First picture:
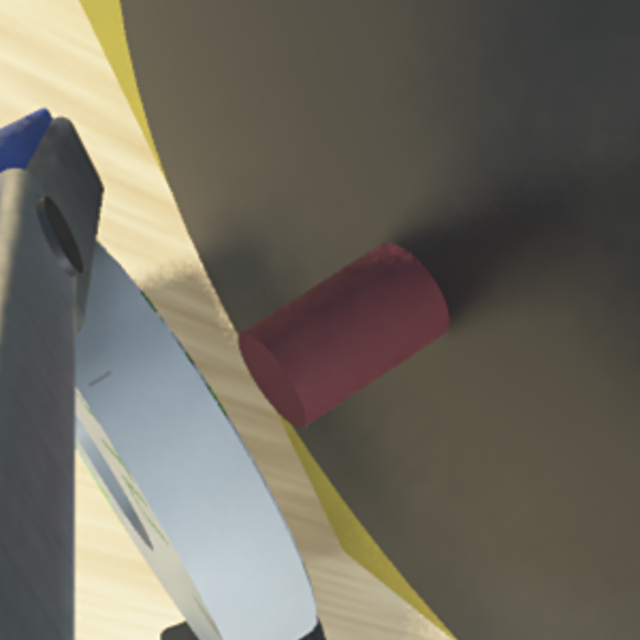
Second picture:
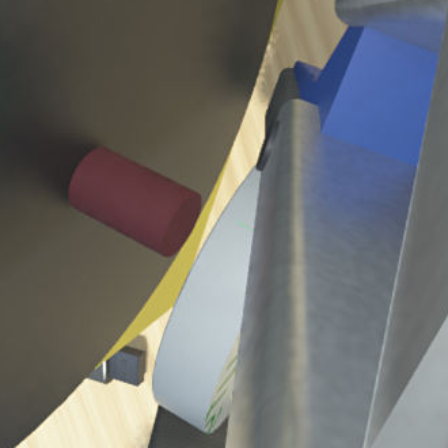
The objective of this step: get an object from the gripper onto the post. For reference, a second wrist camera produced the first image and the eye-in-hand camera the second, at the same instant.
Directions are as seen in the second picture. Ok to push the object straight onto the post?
Yes. It's lined up and straight, so guide it straight on.
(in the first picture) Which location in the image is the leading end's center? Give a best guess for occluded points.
x=173, y=421
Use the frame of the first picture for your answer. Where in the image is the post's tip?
x=270, y=380
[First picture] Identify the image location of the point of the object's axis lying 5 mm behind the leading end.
x=133, y=446
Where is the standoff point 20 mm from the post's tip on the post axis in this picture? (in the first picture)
x=113, y=482
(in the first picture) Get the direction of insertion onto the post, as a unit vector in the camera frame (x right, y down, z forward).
[0.84, -0.52, 0.16]
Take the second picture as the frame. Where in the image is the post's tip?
x=182, y=225
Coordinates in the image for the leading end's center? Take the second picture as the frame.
x=237, y=267
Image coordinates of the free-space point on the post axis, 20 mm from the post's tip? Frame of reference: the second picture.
x=288, y=279
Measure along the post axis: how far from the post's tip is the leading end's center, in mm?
11.4 mm
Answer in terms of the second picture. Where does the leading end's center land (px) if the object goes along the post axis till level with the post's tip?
x=178, y=236
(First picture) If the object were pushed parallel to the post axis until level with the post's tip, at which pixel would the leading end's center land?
x=263, y=363
